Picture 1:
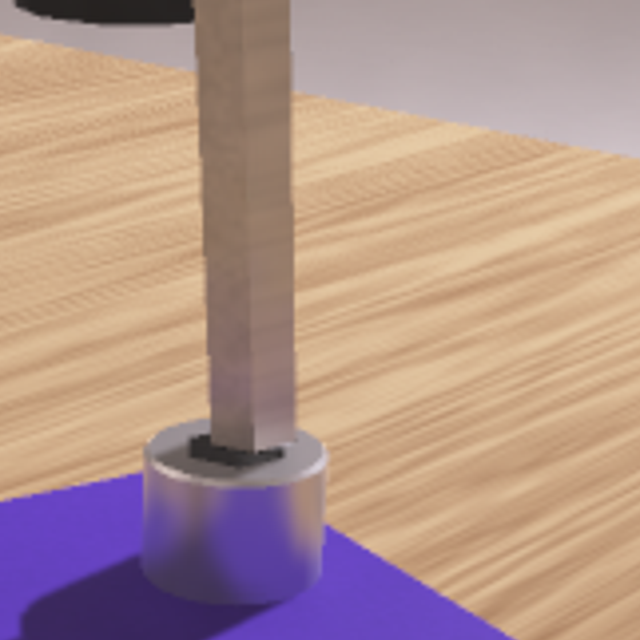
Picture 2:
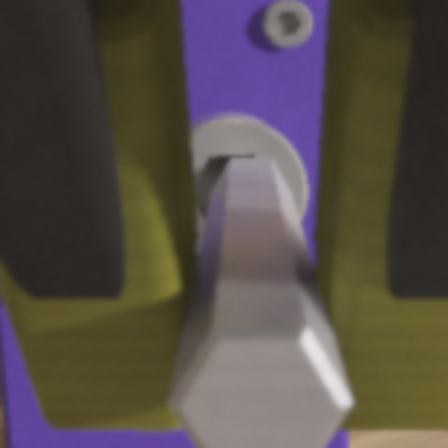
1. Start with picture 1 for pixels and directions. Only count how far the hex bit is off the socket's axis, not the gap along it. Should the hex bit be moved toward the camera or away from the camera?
toward the camera
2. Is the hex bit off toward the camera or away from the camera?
away from the camera
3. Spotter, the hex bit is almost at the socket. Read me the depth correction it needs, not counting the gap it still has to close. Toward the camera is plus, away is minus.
+1.0 mm
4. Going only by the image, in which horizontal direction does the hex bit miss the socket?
Rightward
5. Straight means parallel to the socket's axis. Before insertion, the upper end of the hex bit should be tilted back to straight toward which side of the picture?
Right
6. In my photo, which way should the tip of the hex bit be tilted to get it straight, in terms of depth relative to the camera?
Toward the camera
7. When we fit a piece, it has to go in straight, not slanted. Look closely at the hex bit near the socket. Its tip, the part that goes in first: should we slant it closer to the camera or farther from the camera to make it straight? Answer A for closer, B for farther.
A
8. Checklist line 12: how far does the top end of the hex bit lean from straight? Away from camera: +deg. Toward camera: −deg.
-2°
